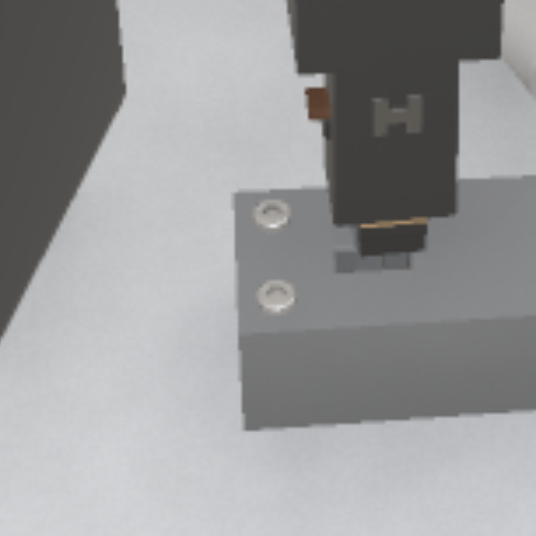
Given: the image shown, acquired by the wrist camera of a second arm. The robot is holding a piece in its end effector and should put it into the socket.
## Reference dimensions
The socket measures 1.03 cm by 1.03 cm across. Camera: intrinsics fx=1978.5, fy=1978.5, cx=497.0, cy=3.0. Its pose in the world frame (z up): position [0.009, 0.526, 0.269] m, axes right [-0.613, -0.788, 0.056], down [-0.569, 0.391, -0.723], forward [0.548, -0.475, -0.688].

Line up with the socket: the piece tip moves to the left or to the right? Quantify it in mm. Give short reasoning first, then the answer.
Tip at (388, 231), socket at (370, 240)
Gap along the axis ≈ 0.9 mm
Pushed straight in, it lands at (388, 235)
Its miss has a component of 17.9 px to the right
Scale that way ≈ 6.96 px/mm
Offset = 17.9 / 6.96 = 2.6 mm
Answer: 2.6 mm left
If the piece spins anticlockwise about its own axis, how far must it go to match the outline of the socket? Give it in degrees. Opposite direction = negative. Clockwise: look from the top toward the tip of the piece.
-3
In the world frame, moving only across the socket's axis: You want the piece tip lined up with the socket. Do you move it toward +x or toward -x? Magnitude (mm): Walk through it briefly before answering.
Move to the right ≈ -2.6 mm, along [-0.59, -0.80, 0.00]
Move away from the viewer ≈ -1.1 mm, along [0.80, -0.59, 0.00]
x: -2.6 × -0.59 + -1.1 × 0.8 = 0.7 mm
Answer: 0.7 mm +x
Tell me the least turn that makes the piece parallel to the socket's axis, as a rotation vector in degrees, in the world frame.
[-2, -4, 0]
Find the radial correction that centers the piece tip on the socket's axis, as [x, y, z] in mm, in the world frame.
[0.7, 2.7, 0.0]
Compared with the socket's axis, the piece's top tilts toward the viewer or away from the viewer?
away
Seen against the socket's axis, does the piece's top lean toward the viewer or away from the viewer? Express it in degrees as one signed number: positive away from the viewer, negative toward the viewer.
4
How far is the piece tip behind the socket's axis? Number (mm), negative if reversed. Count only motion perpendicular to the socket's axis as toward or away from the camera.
1.1
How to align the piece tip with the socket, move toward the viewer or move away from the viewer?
toward
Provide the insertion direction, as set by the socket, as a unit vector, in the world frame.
[0.00, 0.00, -1.00]
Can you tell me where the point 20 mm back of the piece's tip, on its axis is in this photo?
(390, 129)
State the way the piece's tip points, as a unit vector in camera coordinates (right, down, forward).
[-0.04, 0.77, 0.64]
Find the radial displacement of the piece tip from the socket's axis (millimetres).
2.8
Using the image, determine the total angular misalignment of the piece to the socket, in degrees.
4
